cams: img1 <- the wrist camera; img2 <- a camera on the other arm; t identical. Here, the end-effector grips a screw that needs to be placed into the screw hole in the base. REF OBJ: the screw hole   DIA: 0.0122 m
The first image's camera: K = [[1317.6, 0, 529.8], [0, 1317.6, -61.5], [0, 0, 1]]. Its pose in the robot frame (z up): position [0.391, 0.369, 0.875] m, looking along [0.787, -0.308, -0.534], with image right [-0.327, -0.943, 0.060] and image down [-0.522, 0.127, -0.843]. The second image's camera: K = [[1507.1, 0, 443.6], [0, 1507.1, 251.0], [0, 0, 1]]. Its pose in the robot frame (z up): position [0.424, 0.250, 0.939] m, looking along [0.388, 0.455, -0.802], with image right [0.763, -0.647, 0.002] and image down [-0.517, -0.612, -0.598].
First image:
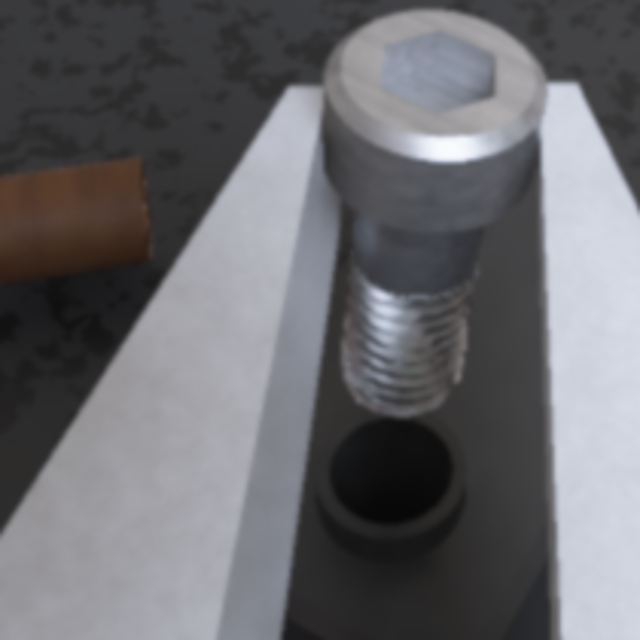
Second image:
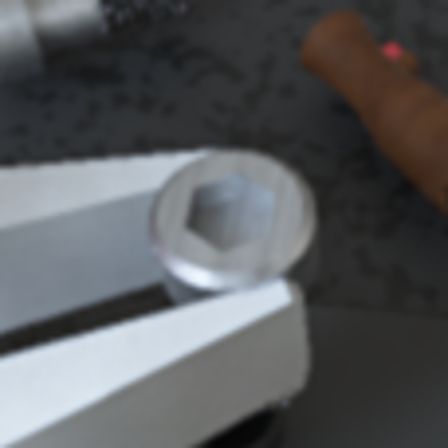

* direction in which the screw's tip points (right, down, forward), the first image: [-0.14, 0.82, 0.56]
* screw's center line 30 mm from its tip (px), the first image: x=429, y=147
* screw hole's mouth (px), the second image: x=230, y=413
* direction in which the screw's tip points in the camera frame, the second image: [0.00, 0.53, 0.85]
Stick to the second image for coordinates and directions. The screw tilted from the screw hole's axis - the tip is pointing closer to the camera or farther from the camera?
farther
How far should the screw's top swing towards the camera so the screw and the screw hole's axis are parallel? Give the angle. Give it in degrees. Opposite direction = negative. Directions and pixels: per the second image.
-5
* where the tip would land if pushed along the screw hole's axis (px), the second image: x=270, y=402
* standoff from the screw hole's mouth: 7.8 mm
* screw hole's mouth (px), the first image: x=391, y=469
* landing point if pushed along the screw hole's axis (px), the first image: x=399, y=421
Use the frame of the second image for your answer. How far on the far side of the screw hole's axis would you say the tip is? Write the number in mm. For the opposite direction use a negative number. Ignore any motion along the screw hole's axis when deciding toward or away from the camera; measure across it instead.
0.4
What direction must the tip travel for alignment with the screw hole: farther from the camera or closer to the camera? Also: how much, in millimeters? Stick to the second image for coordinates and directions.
closer, 0.4 mm
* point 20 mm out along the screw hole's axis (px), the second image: x=212, y=332
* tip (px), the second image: x=265, y=372
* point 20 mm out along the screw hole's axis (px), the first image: x=392, y=330
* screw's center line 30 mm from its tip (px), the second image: x=239, y=253
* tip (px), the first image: x=400, y=369
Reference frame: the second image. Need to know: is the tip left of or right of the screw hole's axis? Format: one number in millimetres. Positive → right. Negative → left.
5.6
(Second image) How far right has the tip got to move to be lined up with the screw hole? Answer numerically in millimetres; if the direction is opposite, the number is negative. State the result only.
-5.6
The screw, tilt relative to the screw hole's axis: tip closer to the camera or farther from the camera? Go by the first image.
farther
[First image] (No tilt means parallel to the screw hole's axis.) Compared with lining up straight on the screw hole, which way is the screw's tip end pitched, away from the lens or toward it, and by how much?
Away from the lens, 2°
